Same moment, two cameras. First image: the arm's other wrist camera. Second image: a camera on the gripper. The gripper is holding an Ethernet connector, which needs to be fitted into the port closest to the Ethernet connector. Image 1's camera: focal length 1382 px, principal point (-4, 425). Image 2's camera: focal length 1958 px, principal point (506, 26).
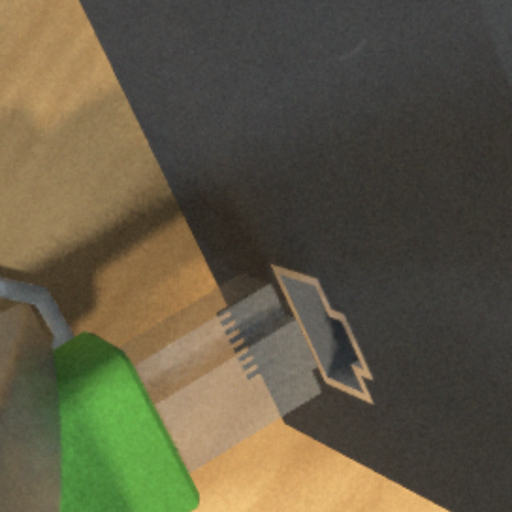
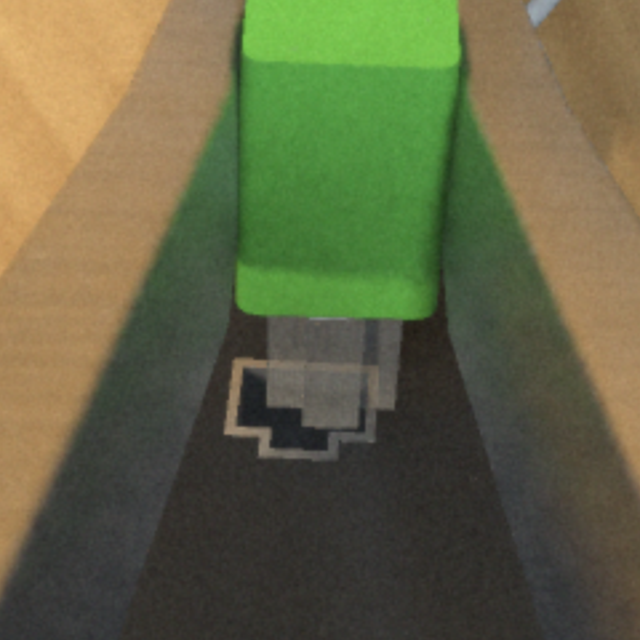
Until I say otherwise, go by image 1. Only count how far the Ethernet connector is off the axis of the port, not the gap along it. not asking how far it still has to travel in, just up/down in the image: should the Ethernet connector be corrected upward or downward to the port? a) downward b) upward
a

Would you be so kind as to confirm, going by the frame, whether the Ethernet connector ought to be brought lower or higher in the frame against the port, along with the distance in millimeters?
Lower, 2.1 mm

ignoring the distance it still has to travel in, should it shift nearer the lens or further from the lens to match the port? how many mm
further from the lens, 1.5 mm

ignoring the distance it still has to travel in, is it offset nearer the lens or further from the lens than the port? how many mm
nearer the lens, 1.5 mm

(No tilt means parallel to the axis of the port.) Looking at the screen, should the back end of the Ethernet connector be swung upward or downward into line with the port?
downward

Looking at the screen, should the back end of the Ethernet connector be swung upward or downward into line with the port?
downward
